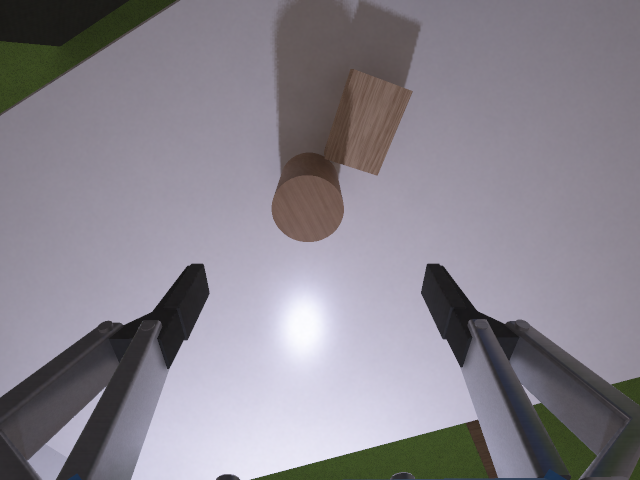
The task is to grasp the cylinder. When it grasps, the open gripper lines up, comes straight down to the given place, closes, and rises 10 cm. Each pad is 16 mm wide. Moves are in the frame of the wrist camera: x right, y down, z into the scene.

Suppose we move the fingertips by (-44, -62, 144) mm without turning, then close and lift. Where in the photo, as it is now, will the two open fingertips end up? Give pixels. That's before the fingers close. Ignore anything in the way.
(215, 195) and (327, 195)

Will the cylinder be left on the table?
Yes
